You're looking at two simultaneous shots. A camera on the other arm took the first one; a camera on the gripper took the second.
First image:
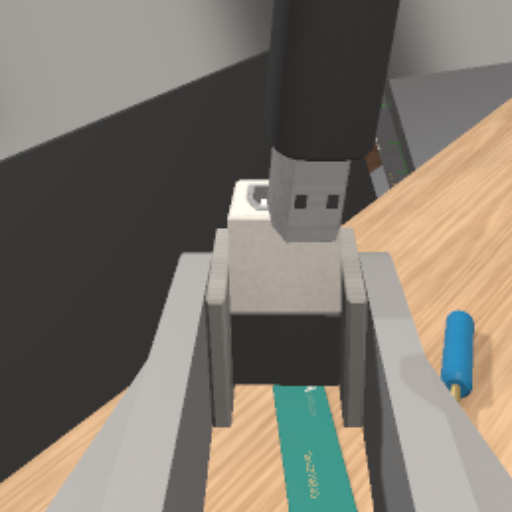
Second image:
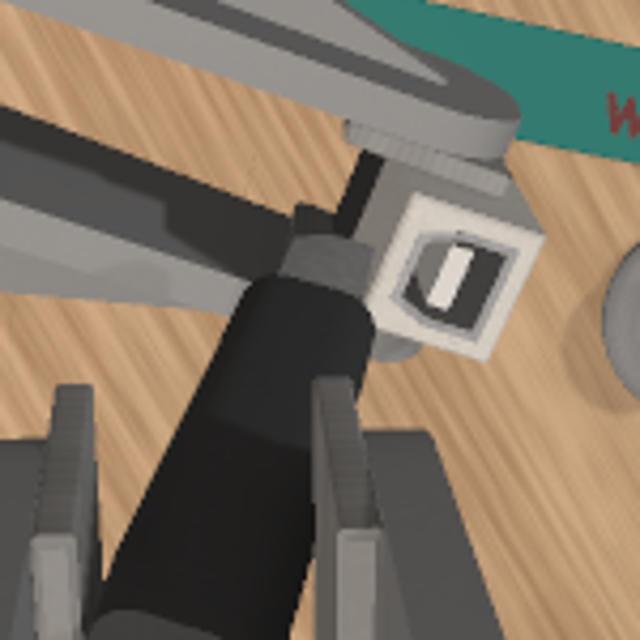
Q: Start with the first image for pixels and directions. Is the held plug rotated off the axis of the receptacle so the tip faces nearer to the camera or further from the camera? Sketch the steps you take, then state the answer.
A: If it were straight, the held plug would be seen about 67° from end-on
It's seen about 53° from end-on
Its back end leans 67 - 53 = 14° nearer to the camera, so its tip points further from the camera
=> Further

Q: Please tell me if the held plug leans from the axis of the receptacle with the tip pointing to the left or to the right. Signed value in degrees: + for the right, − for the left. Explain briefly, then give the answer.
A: Tip at (305, 223)
20 mm back along its center line: (325, 66)
If it were straight, that would be at (304, 52)
The difference has a component of 19.7 px to the right
At about 9.47 px/mm, that's 19.7 / 9.47 = 2.1 mm
Its back end leans asin(2.1 / 20) = 6° that way, so its tip points to the left
=> -6

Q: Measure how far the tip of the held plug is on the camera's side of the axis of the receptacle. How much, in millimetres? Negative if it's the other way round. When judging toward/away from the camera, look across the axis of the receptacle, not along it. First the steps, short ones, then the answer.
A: The first image: tip at (305, 223), receptacle at (284, 196)
The second image: tip at (328, 273), receptacle at (451, 281)
Let g be the gap along the axis, d the offset away from the first image's camera, and s the offset to the right in the first image
s ≈ 2.5 mm
In the first image it looks -3.0 mm out along the axis: 0.93 g + 0.36 d - 0.01 s = -3.0
In the second image it looks -10.2 mm across the axis (right is positive): 0.74 d - 0.67 s = -10.2
Solving: g = 1.3 mm, d = -11.5 mm
=> 11.5

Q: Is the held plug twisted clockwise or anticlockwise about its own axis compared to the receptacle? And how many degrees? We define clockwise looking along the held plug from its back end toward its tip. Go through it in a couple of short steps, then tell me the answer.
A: Across its tip, its midline runs from (270, 223) to (338, 222)
Matched to the receptacle, that would run from (270, 219) to (339, 226)
So it's rolled about 10° anticlockwise
=> Anticlockwise, 10°
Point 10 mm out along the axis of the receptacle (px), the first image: (283, 124)
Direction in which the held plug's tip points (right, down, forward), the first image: [-0.08, 0.89, 0.45]
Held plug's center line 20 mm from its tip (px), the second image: (284, 385)
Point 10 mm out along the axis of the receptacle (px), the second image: (472, 334)
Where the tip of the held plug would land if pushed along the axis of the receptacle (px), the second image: (326, 267)
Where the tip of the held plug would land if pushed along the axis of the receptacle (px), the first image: (305, 232)
